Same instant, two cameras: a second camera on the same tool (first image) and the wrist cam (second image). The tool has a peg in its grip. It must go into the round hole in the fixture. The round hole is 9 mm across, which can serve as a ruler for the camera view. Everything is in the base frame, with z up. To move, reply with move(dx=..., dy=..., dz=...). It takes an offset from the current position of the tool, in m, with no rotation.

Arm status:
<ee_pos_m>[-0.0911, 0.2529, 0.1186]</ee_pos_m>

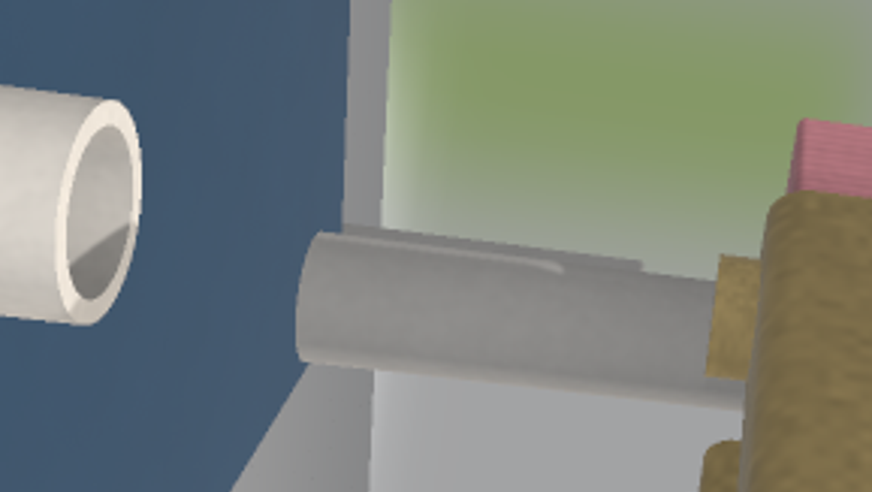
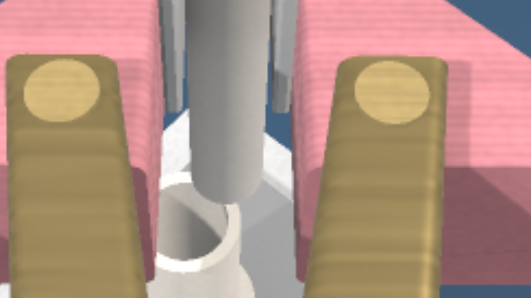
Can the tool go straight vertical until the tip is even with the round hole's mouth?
move(dx=0.0000, dy=0.0000, dz=-0.0102)

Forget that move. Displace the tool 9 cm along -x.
move(dx=-0.0900, dy=0.0000, dz=0.0000)
